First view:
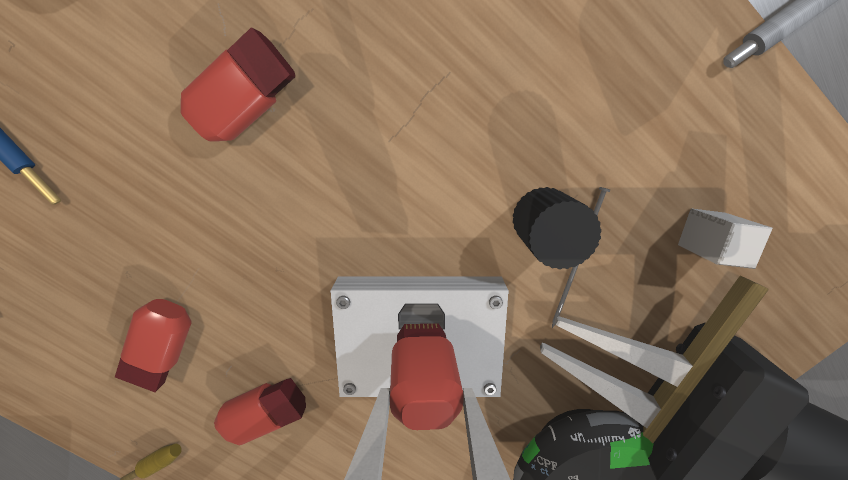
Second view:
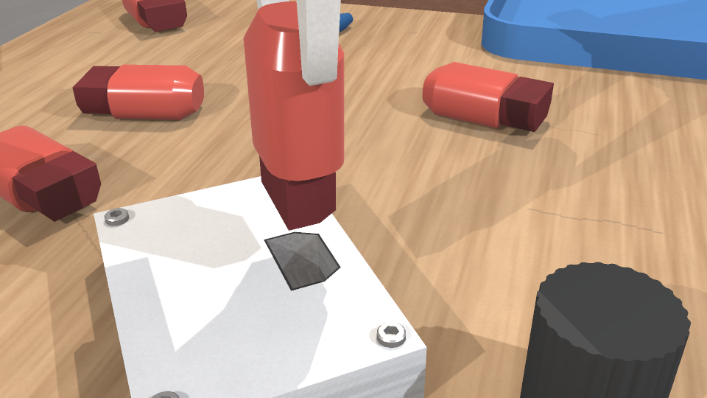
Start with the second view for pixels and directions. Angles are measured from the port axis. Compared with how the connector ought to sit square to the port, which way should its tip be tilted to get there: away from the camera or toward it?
Toward it
